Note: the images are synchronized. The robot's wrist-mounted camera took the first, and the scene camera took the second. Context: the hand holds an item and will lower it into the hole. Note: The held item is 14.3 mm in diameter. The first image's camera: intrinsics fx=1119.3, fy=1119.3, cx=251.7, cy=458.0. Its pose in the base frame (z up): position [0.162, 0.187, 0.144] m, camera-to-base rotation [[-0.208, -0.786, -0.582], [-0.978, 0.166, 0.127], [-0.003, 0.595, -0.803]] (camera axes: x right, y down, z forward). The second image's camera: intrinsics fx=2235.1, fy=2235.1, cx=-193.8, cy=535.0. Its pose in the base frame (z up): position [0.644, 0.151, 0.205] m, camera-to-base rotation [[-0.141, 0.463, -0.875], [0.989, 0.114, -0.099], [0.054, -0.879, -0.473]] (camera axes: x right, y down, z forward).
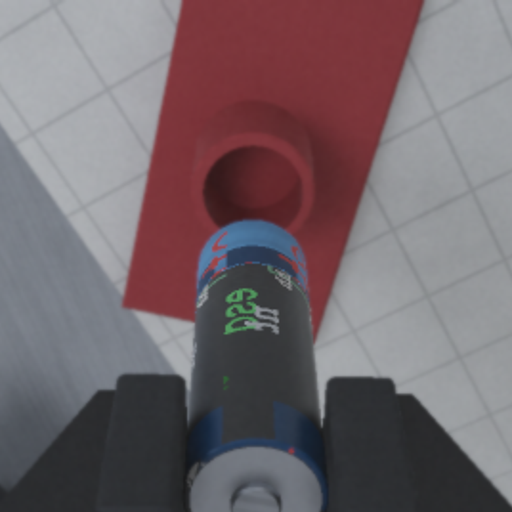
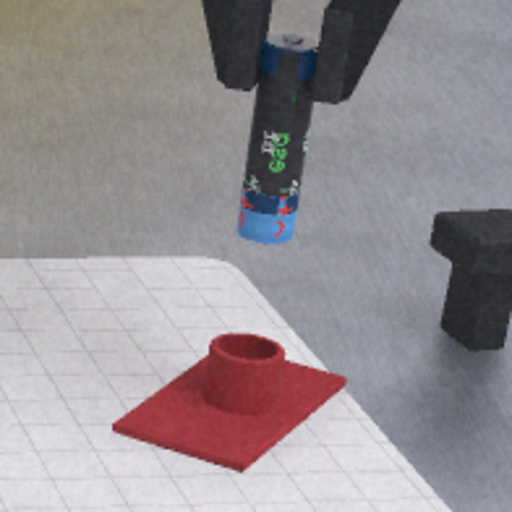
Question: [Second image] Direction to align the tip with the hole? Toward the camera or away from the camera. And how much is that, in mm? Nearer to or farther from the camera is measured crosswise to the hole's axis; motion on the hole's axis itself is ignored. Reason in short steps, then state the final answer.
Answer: The second image: tip at [264, 234], hole at [247, 347]
The first image: tip at [252, 268], hole at [253, 194]
Let g be the gap along the axis, d the offset away from the second image's camera, and s the offset to the right in the second image
s ≈ -0.4 mm
In the second image it looks 28.7 mm out along the axis: 0.93 g + 0.38 d = 28.7
In the first image it looks 9.7 mm out along the axis: 0.39 g + 0.91 d + 0.11 s = 9.7
Solving: g = 32.1 mm, d = -3.1 mm
Answer: 3.1 mm away
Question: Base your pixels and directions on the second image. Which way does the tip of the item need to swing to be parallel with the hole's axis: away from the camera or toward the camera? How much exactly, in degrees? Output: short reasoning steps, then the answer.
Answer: If it were straight, the item would be seen about 70° from end-on
It's seen about 70° from end-on
Its rear end leans 70 - 70 = 0°
Answer: 0 deg
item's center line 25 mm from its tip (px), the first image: [253, 366]
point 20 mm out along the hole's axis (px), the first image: [252, 250]
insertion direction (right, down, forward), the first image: [0.00, -0.60, 0.80]
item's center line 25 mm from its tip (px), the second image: [278, 140]
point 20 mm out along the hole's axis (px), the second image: [259, 275]
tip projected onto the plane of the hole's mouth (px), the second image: [245, 351]
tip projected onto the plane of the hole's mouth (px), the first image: [252, 173]
